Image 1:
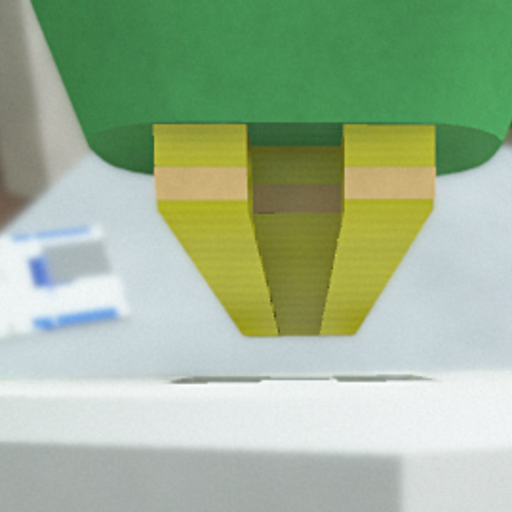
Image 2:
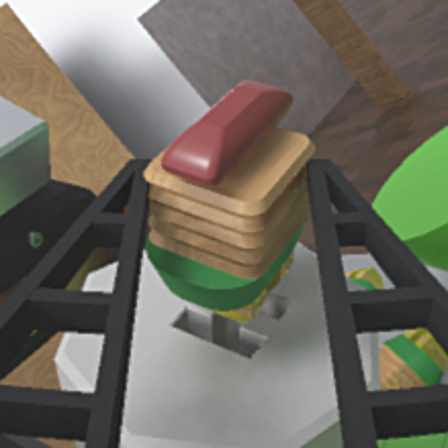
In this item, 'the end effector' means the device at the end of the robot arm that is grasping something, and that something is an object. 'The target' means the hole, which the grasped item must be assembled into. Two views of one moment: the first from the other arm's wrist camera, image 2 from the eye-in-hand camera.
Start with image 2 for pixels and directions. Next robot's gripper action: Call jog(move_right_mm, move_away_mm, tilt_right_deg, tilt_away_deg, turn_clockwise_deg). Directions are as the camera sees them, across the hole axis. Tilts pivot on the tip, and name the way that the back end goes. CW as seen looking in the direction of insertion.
jog(0.0, 0.0, 0, 0, 0)
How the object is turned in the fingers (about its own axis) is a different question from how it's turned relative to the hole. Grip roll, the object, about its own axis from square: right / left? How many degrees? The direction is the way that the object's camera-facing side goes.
left, 29 deg
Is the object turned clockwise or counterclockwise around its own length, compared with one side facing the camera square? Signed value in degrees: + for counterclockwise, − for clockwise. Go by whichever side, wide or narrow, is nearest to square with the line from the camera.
-29
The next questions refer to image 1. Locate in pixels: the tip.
(299, 336)
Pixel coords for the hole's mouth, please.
(300, 378)
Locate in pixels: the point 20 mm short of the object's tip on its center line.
(296, 79)
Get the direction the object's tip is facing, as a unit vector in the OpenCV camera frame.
[0.01, 0.99, 0.12]
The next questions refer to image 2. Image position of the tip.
(232, 303)
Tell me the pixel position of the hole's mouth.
(232, 313)
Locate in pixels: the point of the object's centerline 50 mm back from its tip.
(231, 115)
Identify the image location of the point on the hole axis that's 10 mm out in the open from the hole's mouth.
(232, 282)
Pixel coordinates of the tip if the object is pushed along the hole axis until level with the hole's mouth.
(232, 313)
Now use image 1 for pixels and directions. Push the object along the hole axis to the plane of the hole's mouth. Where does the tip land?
(300, 378)
